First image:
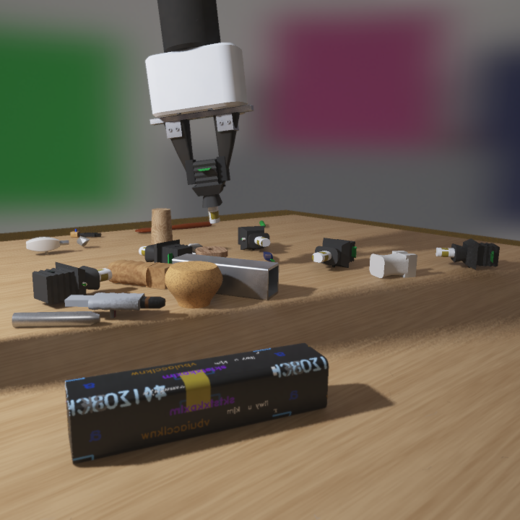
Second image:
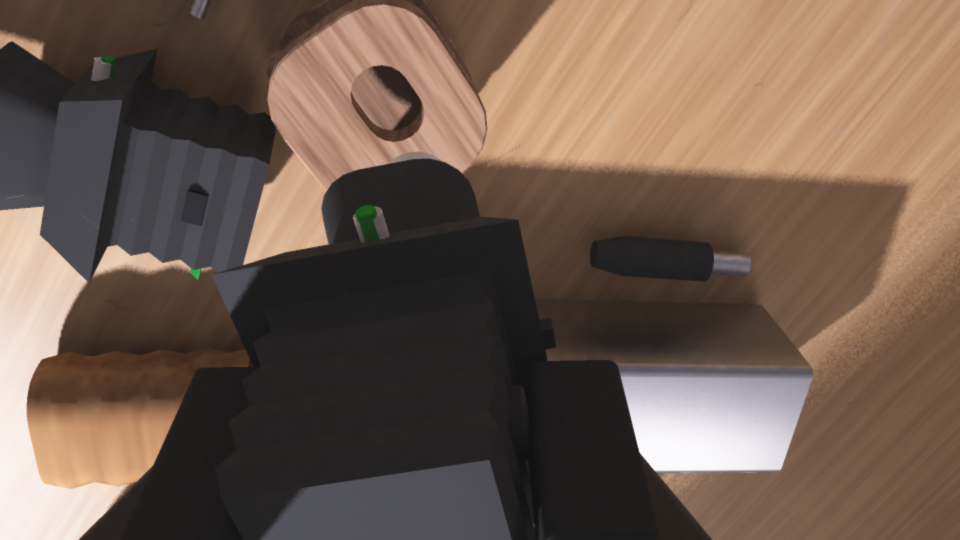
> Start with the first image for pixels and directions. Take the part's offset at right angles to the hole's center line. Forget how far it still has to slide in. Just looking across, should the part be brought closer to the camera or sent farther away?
farther away
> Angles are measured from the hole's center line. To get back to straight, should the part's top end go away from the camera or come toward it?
Away
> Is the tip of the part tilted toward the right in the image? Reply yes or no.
yes
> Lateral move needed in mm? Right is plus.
-2 mm
